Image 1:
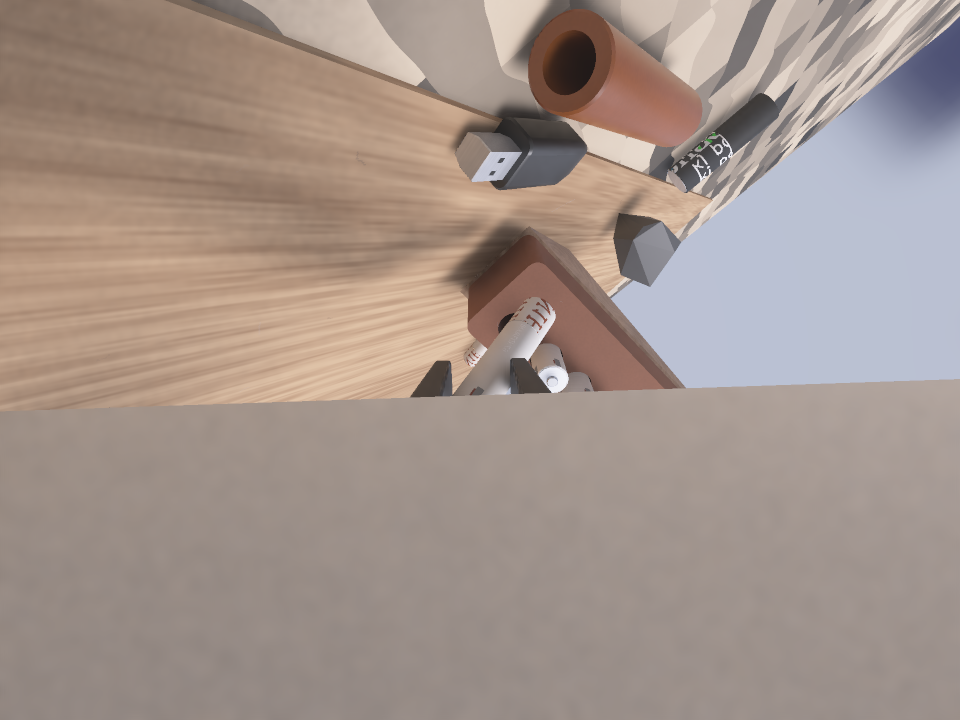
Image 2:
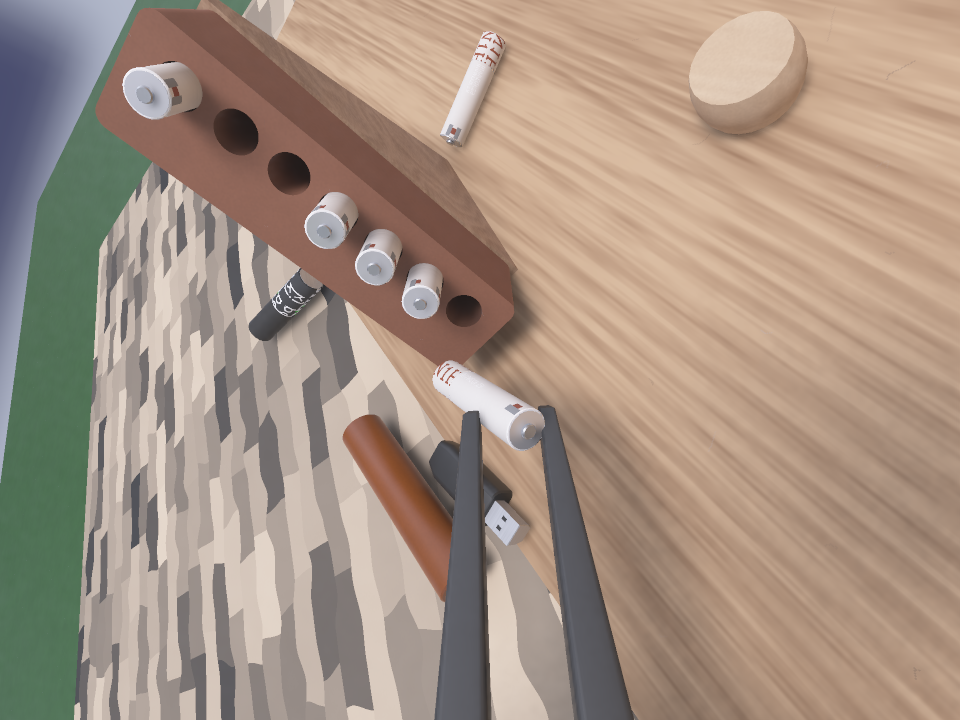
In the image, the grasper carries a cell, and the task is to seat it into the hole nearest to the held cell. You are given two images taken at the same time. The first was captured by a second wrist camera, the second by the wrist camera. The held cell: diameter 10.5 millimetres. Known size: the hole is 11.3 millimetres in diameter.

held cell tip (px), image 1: (539,311)
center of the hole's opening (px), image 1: (515,328)
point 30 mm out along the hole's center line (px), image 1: (522,374)
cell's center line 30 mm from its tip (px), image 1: (492,376)
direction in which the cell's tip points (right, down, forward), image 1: [0.47, -0.61, 0.64]
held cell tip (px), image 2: (448,377)
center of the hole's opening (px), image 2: (463,311)
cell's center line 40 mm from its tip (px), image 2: (517,424)
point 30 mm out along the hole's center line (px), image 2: (461,364)
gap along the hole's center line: 16.6 mm
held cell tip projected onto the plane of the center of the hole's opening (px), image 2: (450,348)
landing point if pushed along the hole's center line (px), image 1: (533,290)
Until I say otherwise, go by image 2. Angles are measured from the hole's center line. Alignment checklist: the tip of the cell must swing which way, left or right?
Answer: right
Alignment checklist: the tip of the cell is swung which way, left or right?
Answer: left
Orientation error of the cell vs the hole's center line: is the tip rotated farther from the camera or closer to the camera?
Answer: farther
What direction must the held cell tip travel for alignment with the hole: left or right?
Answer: right
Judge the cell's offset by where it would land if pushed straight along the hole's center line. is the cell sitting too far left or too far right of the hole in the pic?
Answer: too far left
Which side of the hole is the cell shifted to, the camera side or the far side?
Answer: The far side, 13.9 mm.
